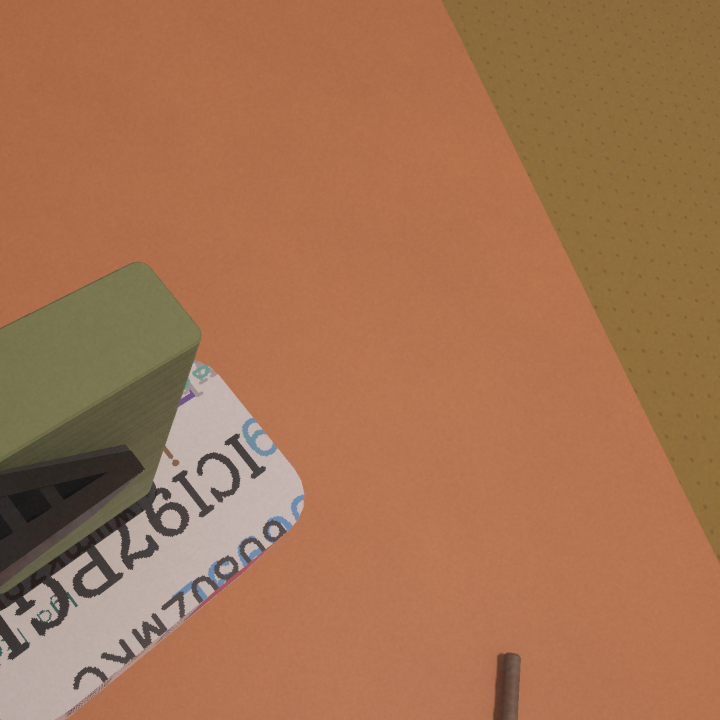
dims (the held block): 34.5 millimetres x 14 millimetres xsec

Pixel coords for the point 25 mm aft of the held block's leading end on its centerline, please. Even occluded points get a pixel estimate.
(58, 476)
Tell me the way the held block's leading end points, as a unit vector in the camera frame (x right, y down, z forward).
[-0.33, 0.42, 0.84]
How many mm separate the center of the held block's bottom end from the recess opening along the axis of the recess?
Hard to tell from nearly end-on: probably 0 to 15 mm. A look from the side would settle it.
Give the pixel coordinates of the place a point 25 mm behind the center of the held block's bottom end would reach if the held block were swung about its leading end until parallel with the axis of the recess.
(57, 475)
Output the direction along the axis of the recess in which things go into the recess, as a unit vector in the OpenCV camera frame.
[-0.33, 0.42, 0.84]
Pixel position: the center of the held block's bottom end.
(59, 512)
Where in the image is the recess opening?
(53, 517)
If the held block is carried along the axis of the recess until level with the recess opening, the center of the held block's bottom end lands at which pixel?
(59, 513)
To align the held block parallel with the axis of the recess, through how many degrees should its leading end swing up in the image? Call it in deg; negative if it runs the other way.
0
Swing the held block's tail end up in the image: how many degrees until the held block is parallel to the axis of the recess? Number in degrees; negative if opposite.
0
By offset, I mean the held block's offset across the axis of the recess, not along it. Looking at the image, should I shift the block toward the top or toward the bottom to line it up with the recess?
Shift it toward the bottom of the image.
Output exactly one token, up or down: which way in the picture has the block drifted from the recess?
up
